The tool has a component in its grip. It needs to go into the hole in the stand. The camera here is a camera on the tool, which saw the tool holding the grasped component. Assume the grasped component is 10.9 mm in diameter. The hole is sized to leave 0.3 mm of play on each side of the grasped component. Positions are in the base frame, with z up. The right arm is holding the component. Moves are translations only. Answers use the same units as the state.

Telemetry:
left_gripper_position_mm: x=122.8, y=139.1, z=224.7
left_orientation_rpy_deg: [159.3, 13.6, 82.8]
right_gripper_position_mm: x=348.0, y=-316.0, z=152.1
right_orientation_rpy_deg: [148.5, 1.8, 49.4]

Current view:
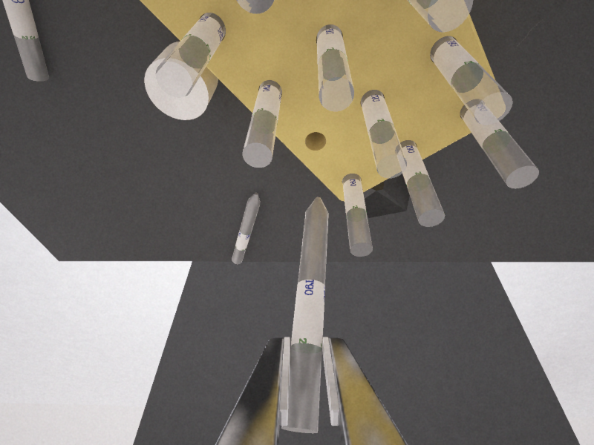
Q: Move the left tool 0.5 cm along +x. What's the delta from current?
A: x=5.0, y=0.0, z=0.0
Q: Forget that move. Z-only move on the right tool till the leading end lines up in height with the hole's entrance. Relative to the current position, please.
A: x=0.0, y=0.0, z=-34.1
